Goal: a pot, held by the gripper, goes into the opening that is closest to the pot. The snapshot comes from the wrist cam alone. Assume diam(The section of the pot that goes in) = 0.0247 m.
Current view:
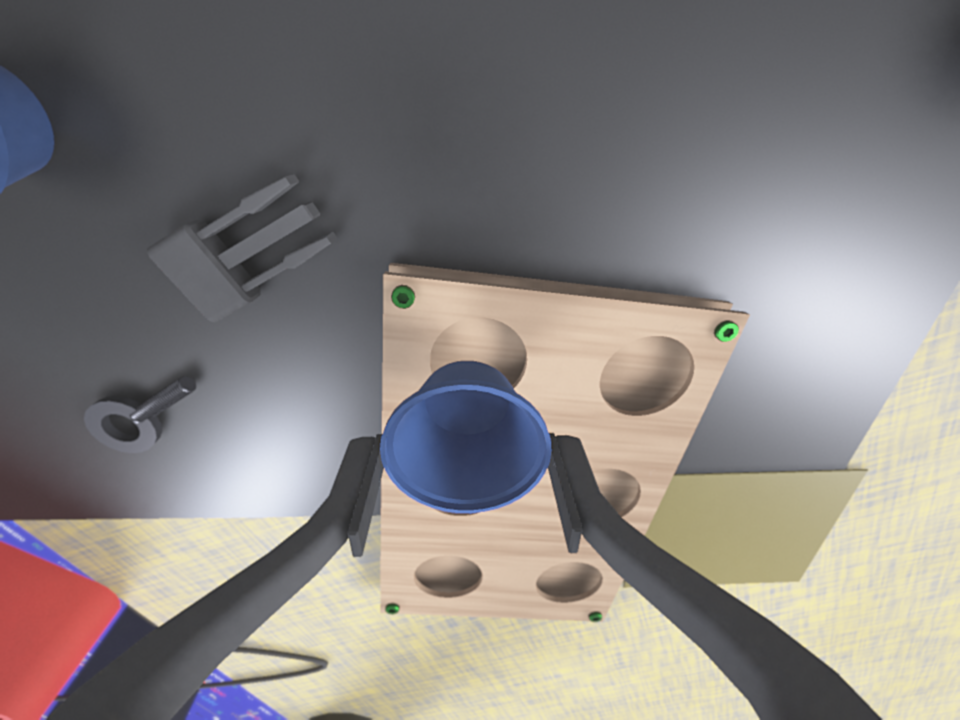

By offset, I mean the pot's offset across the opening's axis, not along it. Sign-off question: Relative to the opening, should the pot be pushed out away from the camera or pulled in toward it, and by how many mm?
In toward the camera, 2.4 mm

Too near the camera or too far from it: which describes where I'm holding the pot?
Too far from it.

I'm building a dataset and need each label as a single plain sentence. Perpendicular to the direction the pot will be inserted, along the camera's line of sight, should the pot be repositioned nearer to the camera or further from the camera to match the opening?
It should be repositioned nearer to the camera.

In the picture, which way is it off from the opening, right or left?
left

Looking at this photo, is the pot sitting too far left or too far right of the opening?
It's sitting too far left.
